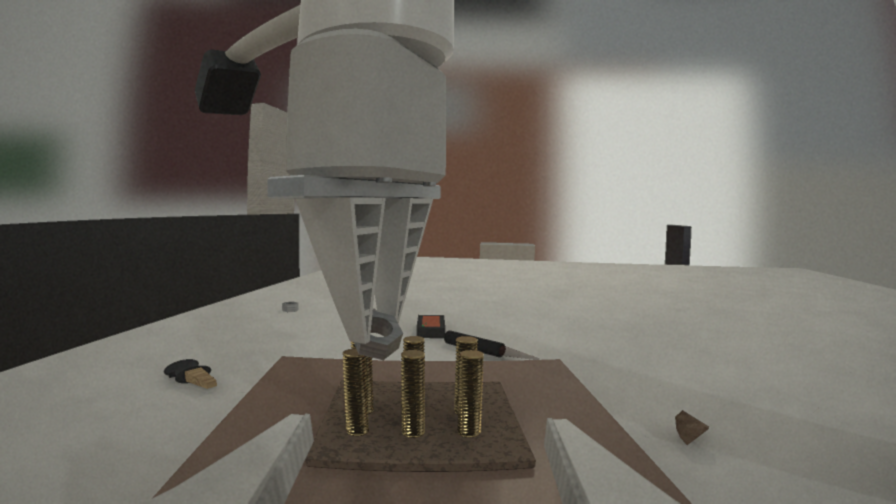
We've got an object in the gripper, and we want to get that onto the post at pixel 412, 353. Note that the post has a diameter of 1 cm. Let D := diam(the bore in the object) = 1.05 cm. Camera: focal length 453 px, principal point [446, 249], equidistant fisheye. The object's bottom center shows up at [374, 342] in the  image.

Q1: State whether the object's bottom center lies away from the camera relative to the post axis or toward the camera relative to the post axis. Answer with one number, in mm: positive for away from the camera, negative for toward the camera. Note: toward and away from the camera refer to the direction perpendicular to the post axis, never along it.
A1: -9.6

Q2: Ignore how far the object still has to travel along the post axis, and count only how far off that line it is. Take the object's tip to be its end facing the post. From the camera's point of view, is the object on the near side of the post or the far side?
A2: The near side.

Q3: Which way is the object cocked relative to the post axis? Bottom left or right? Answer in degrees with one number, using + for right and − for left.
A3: -11.2

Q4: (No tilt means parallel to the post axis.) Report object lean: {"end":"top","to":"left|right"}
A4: {"end":"top","to":"right"}

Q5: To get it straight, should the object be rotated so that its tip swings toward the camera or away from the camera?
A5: Toward the camera

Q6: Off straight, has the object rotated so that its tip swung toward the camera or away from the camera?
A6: Away from the camera

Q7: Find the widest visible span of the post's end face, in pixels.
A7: 24 px

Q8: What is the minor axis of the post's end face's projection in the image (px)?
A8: 7 px

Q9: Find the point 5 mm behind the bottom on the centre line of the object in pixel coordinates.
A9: [377, 333]

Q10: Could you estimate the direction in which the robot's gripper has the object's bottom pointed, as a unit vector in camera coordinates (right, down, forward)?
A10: [-0.26, 0.81, 0.52]

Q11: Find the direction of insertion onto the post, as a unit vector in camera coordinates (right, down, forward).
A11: [-0.02, 1.00, 0.08]

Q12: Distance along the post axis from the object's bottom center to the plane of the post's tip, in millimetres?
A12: 7.3 mm

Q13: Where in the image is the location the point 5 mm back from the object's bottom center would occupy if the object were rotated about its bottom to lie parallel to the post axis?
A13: [374, 330]

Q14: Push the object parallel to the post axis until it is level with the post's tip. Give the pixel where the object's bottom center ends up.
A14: [375, 361]
